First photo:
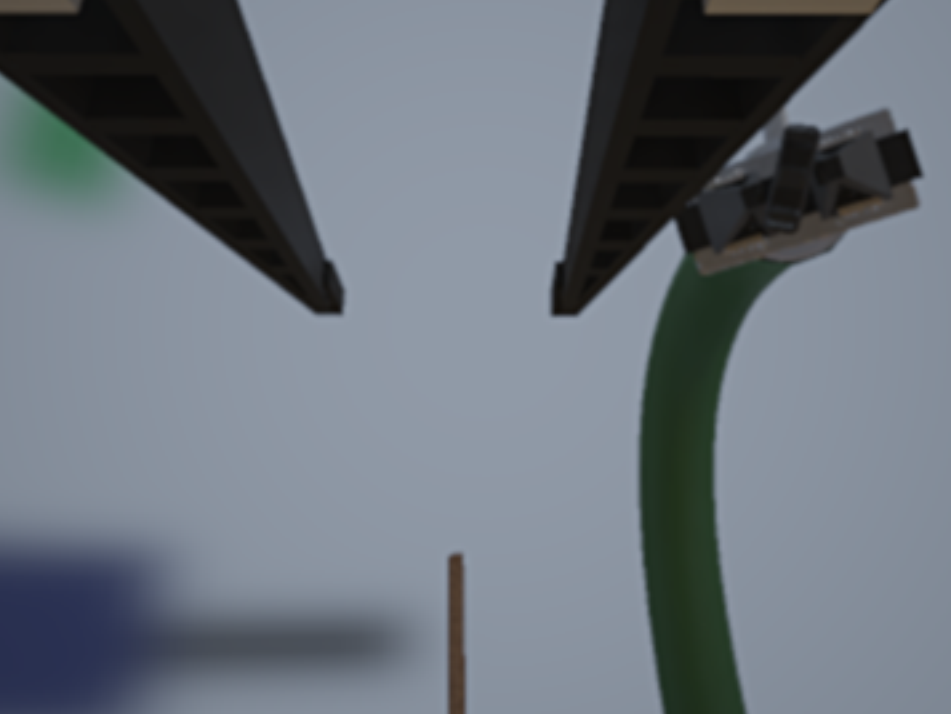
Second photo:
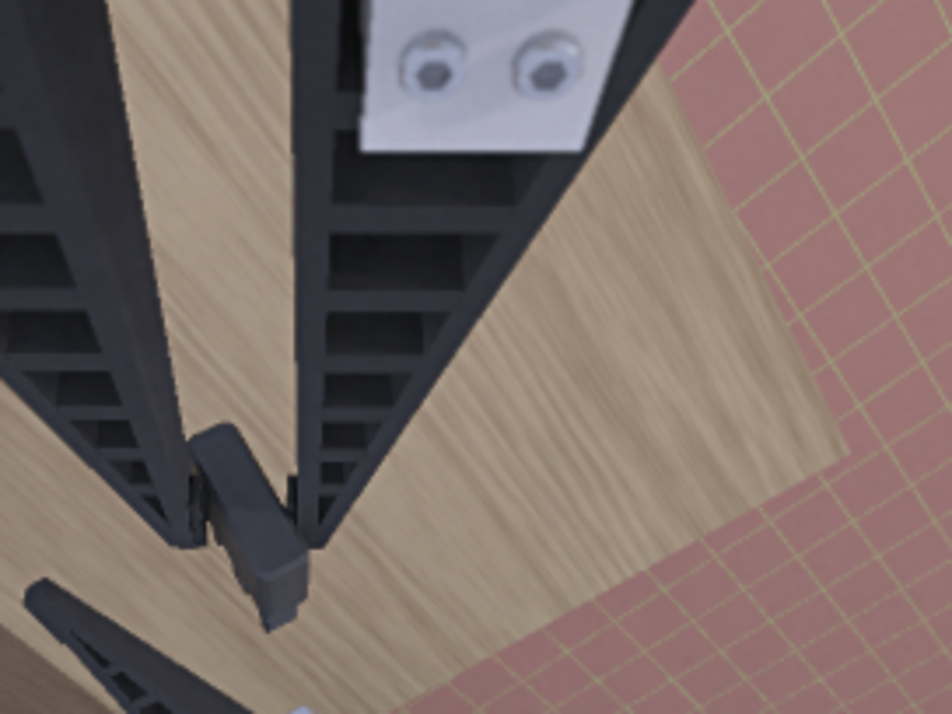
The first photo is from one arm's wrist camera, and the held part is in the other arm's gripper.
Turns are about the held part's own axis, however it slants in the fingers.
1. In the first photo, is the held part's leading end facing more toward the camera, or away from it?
Toward

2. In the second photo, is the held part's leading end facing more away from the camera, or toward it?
Away

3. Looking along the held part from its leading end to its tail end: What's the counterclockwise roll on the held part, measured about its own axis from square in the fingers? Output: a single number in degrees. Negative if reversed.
-29
